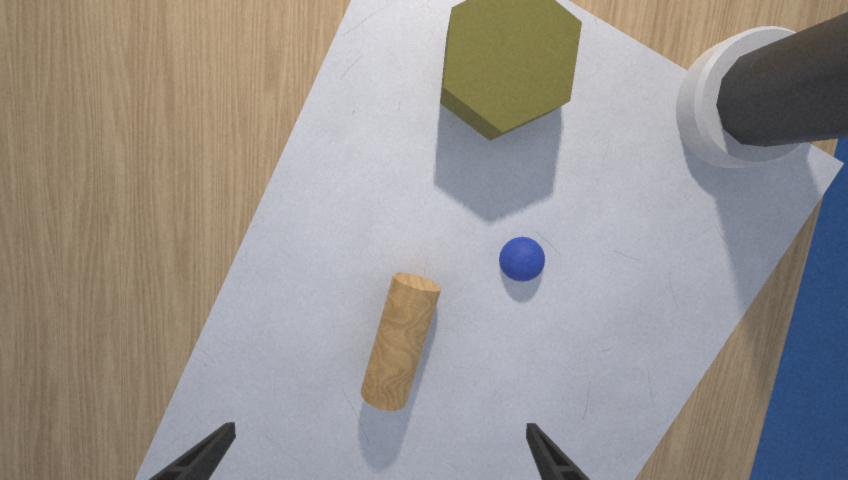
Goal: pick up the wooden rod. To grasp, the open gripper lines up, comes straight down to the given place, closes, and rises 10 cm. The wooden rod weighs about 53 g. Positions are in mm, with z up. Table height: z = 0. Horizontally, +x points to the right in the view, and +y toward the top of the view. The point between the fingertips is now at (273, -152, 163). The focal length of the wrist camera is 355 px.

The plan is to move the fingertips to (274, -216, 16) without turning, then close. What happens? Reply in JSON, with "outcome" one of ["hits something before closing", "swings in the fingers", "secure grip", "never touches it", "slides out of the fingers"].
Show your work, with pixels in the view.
Open fingertips: (344, 375) and (463, 375)
Their height above the table: 16 mm
Way in: clear.
The fingers overlap it by 20 mm from their tips.
Width at the pads: 36 mm
Once gripped, the pads press on it about 10° from head-on.
Weight: about 53 g
Center of mass: (400, 339), 30 mm horizontally from the middle of where it's gripped
The pads can hold that.
Answer: {"outcome": "secure grip"}
